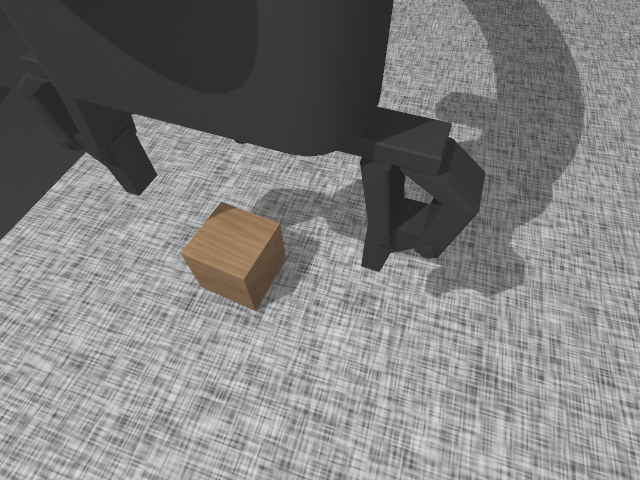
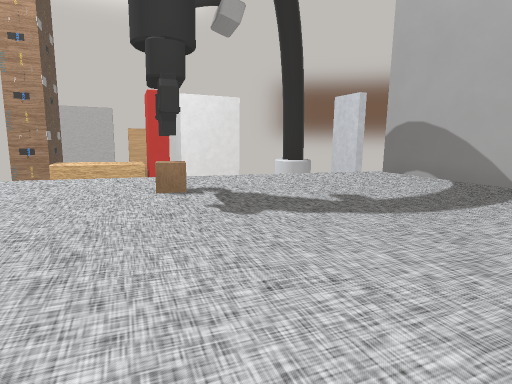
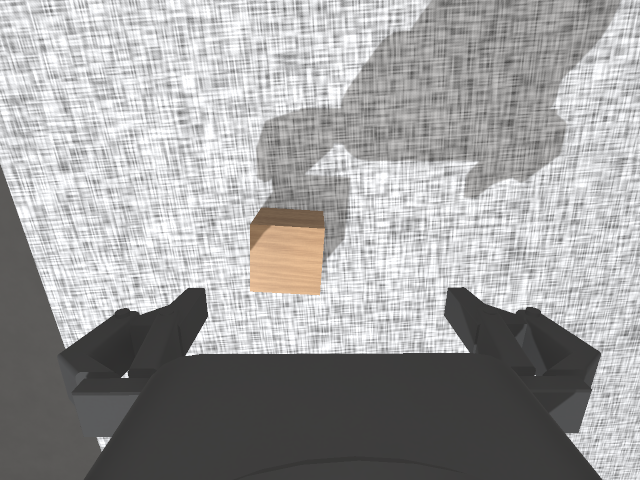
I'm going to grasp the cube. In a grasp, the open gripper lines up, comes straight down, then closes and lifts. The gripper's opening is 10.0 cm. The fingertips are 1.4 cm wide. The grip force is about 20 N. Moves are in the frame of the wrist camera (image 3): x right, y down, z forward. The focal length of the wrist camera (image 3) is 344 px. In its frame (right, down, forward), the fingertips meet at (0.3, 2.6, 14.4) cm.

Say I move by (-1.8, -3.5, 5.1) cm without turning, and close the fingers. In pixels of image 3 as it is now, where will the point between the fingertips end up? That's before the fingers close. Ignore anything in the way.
(292, 223)

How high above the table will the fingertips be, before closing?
0.9 cm

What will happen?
It's held firmly, and lifts cleanly.
